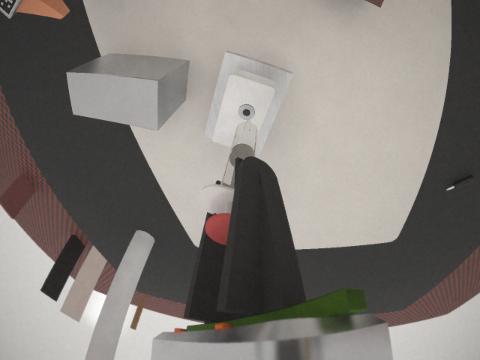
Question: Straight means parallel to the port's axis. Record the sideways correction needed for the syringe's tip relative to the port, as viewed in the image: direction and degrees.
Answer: Right, 1.7°
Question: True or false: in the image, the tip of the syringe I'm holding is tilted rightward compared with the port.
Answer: False
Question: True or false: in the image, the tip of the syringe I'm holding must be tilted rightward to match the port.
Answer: True
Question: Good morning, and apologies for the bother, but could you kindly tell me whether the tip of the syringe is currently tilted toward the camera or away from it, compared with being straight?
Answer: Away
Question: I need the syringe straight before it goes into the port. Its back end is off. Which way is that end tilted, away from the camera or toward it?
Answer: Toward the camera.
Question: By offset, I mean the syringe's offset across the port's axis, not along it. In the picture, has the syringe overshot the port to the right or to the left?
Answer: It has overshot to the right.
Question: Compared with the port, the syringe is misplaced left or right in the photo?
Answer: Right
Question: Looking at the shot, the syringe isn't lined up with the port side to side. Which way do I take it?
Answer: Left
